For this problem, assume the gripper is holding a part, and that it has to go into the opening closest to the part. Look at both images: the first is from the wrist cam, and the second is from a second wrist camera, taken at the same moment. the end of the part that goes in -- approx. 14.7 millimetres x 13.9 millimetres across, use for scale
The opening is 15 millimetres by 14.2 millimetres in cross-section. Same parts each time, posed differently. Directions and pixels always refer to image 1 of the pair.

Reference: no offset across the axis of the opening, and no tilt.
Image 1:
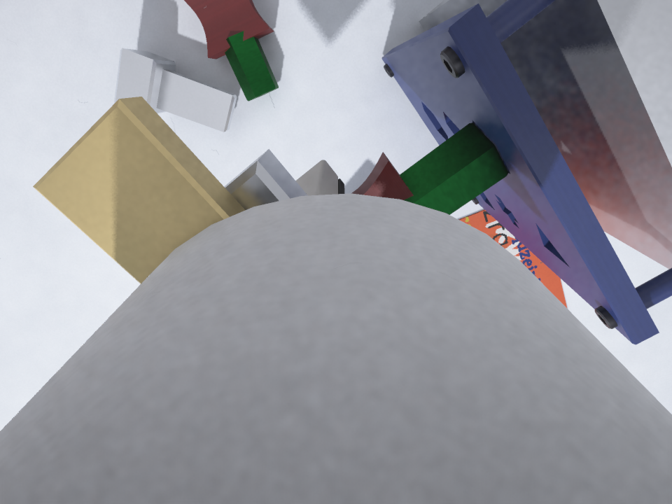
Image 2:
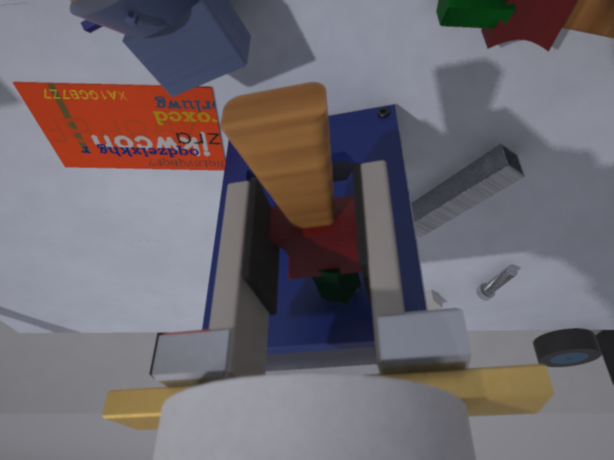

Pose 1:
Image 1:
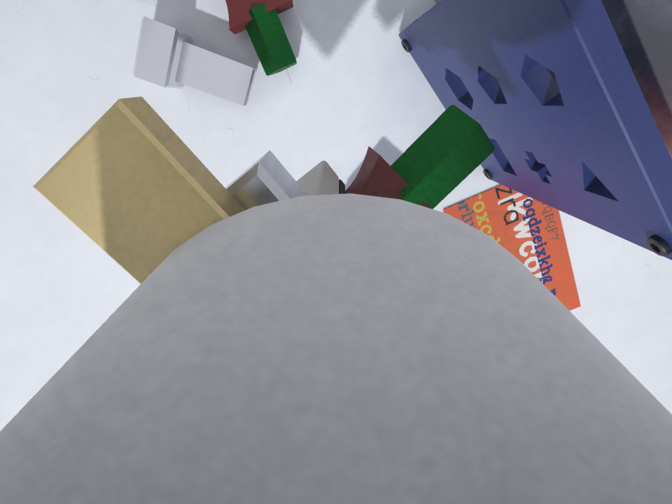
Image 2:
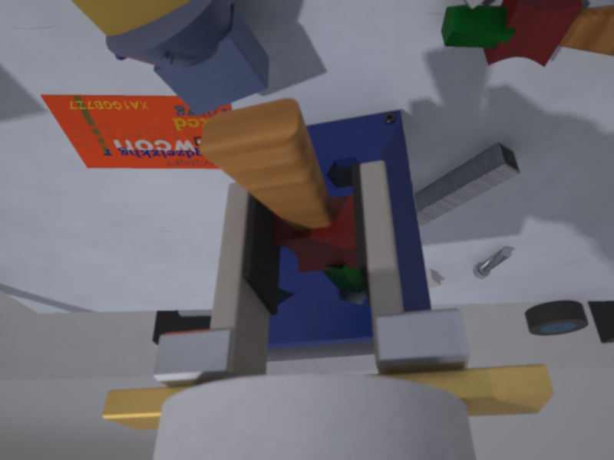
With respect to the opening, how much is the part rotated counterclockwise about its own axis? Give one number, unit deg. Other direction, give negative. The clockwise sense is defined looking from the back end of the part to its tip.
-5.0

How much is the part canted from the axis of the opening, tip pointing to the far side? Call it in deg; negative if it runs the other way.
-1.7

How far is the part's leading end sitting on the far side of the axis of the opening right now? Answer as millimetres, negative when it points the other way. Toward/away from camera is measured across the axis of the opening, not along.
-4.0

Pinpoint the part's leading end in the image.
(471, 127)
